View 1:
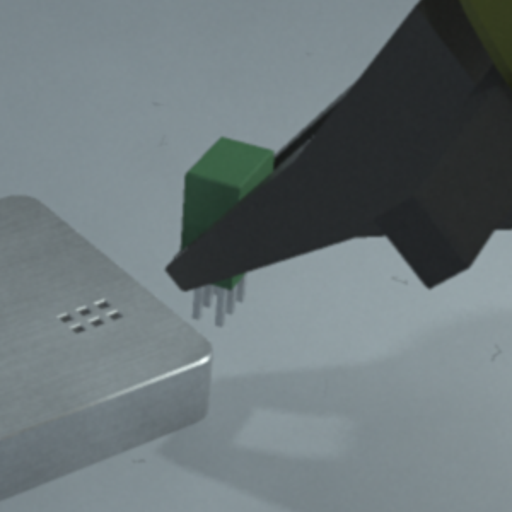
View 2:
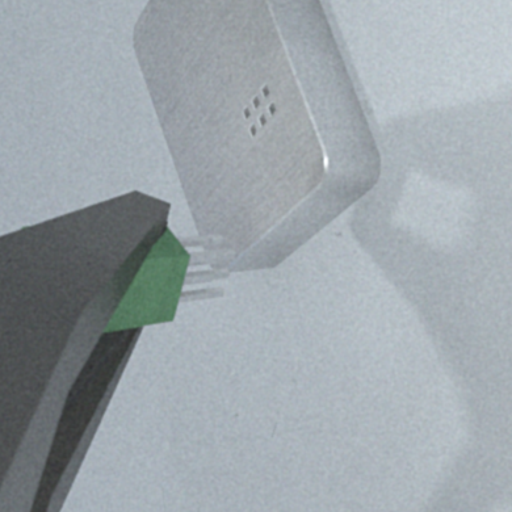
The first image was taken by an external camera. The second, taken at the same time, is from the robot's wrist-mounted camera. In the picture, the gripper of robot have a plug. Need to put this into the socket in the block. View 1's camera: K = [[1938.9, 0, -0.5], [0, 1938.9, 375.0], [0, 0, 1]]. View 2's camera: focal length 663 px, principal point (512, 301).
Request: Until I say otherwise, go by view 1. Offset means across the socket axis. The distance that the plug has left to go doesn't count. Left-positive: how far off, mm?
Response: -19 mm

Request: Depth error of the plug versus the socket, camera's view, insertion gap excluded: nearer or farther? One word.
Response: nearer

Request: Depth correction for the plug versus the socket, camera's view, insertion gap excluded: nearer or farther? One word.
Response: farther

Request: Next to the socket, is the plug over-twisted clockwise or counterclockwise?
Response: counterclockwise
